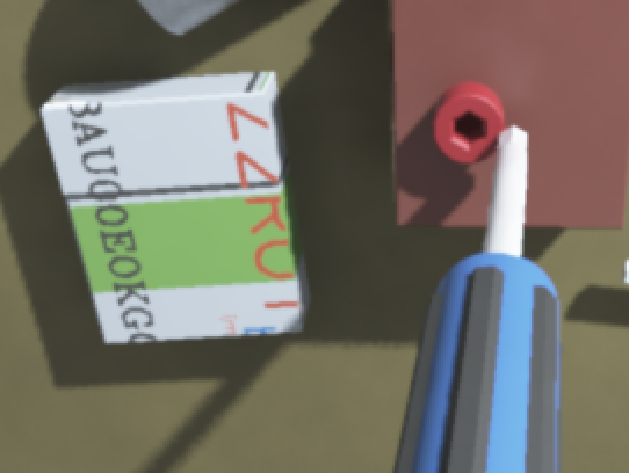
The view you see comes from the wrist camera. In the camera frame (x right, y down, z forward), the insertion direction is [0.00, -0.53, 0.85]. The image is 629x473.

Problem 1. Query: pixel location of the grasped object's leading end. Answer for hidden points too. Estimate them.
(513, 140)
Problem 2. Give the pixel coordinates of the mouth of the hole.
(468, 130)
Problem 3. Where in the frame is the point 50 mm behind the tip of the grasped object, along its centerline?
(503, 237)
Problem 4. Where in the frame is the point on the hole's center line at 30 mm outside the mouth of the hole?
(468, 178)
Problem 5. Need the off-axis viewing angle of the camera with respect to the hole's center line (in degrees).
19 deg
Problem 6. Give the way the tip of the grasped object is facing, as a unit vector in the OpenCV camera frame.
[0.07, -0.56, 0.83]
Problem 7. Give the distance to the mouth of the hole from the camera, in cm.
26.8 cm
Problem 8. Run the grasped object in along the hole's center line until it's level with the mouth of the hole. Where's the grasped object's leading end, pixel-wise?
(513, 139)
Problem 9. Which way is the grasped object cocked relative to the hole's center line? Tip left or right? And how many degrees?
right, 4 deg
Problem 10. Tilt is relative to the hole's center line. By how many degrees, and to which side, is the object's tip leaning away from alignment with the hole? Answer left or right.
4 degrees, right
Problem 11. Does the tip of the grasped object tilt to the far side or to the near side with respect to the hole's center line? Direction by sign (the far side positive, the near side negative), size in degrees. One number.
-2
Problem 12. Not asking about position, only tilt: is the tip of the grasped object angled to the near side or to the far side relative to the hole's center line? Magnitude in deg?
near side, 2 deg
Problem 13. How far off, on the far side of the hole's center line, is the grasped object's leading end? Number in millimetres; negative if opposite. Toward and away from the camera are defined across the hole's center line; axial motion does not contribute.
2.7
